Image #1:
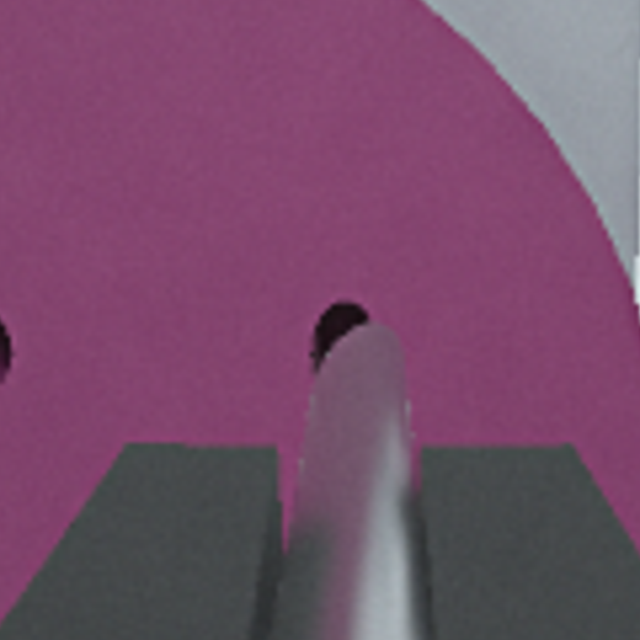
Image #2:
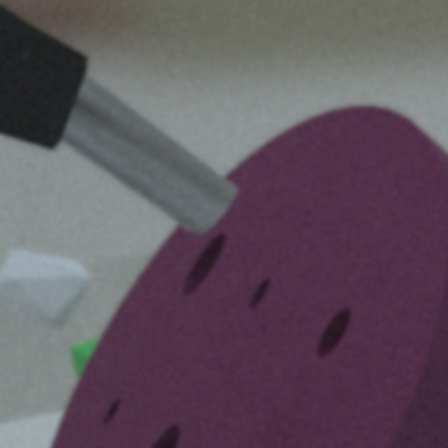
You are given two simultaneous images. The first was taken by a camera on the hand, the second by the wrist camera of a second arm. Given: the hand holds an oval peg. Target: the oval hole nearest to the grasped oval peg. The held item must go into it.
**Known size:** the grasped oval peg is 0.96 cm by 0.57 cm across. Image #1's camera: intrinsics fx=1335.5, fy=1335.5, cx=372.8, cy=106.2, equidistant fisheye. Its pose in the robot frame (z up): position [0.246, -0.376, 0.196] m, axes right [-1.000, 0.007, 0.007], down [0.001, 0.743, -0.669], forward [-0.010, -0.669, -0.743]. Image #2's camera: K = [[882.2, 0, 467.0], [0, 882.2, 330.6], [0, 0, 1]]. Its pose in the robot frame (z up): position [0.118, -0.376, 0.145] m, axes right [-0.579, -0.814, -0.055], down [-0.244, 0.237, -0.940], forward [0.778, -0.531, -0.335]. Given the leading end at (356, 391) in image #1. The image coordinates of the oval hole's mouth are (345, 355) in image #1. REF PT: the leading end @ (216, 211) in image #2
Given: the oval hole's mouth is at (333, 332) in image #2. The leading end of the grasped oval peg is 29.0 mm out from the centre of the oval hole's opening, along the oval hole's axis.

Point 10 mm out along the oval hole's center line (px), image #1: (343, 391)
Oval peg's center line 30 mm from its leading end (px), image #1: (348, 575)
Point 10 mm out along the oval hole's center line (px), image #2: (288, 305)
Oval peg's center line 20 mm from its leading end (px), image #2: (99, 127)
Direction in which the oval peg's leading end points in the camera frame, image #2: [0.62, 0.49, 0.61]
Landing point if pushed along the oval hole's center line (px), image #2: (355, 302)
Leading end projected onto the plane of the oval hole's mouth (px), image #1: (357, 285)
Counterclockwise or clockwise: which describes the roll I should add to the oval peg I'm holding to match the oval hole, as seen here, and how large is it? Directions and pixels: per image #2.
Counterclockwise, 21°.
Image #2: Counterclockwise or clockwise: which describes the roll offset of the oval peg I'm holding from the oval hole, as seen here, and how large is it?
Clockwise, 21°.
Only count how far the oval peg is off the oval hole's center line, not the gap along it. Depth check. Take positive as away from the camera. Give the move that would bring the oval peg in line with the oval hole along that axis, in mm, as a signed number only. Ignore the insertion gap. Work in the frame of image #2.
+0.8
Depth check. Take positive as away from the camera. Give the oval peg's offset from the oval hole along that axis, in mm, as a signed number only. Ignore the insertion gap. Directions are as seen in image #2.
-0.8
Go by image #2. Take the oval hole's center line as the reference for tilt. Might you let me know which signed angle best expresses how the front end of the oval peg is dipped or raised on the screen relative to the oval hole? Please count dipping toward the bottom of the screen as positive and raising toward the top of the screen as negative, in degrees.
+3°
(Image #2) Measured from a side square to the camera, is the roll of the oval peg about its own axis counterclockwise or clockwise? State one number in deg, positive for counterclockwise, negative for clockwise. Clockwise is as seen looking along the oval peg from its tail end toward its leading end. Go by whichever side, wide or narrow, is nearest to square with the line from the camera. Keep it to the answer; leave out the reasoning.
-15
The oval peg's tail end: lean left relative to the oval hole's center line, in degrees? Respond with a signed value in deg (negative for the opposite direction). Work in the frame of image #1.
+1
